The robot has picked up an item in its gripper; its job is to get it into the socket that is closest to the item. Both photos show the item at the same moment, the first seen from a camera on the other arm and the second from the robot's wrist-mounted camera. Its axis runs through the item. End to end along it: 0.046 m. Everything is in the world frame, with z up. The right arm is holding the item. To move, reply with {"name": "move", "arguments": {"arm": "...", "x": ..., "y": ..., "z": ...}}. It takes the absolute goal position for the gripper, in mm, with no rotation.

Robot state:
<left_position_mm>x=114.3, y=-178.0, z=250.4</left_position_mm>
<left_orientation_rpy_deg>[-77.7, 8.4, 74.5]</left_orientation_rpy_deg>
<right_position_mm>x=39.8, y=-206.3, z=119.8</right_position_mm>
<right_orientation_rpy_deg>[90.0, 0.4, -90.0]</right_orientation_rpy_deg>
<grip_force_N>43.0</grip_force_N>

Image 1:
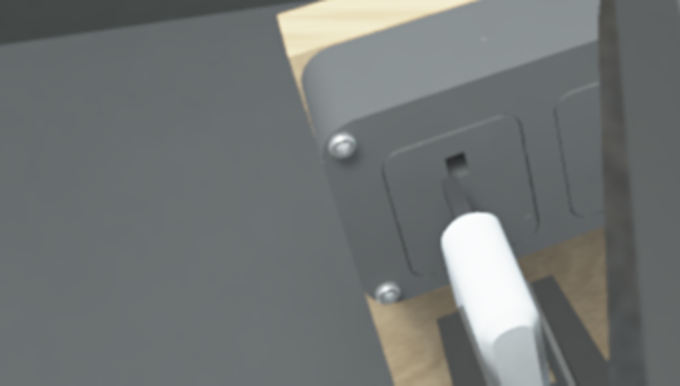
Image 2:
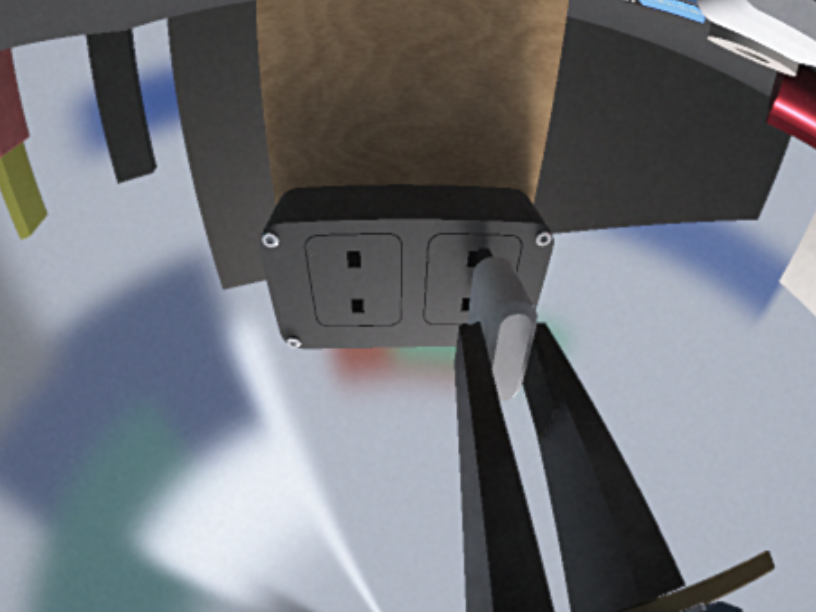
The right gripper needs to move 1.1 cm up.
{"name": "move", "arguments": {"arm": "right", "x": 39.8, "y": -206.3, "z": 130.8}}
